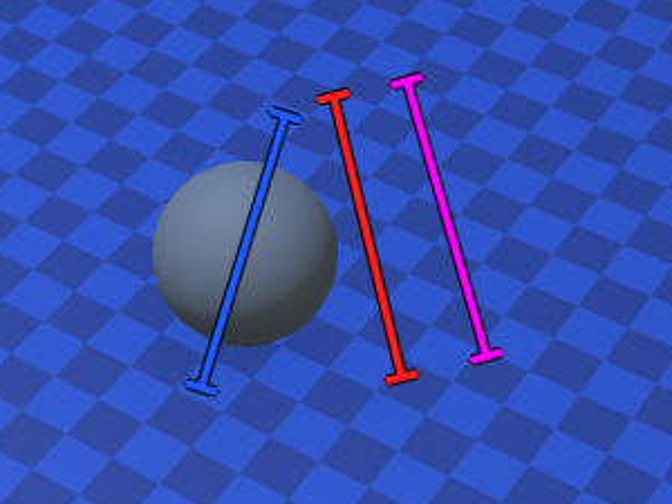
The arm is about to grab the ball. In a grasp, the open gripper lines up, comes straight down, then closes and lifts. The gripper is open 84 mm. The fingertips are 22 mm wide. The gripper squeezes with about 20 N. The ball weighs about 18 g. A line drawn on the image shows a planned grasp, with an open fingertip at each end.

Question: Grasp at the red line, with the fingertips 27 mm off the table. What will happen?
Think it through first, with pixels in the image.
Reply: Open fingertips: [333, 96] and [401, 377]
Way in: clear.
The fingers overlap it by 6 mm from their tips.
They meet a corner or a slope.
That's too steep for friction to hold.
Answer: It slips out as the fingers close.
